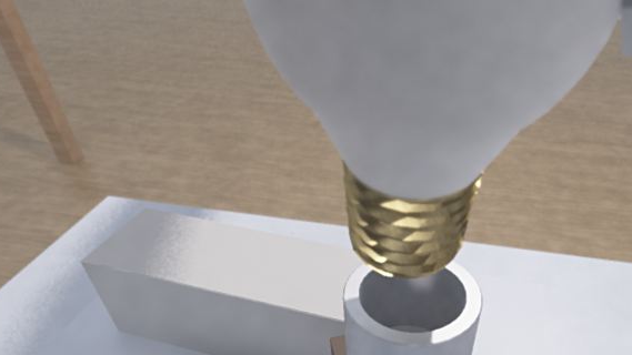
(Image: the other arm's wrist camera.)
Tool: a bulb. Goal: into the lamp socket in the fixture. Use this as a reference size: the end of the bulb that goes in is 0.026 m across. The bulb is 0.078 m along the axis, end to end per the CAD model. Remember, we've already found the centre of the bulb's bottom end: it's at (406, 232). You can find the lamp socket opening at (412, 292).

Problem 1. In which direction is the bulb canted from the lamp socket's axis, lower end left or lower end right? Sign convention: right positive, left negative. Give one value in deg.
-2
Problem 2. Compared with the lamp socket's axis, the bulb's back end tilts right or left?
right
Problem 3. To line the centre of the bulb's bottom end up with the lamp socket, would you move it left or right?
right
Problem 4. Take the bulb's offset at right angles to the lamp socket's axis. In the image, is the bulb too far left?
Yes
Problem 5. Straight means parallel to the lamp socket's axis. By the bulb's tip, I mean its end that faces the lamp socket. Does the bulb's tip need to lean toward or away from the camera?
It needs to lean toward the camera.
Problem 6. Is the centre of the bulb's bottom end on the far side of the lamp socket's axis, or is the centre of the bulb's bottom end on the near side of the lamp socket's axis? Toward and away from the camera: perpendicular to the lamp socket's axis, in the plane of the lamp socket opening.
far side
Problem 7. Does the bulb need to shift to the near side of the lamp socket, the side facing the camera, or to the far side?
near
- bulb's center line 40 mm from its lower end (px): (421, 69)
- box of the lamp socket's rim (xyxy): [358, 258, 467, 332]
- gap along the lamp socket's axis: 17.2 mm
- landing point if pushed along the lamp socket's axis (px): (402, 289)
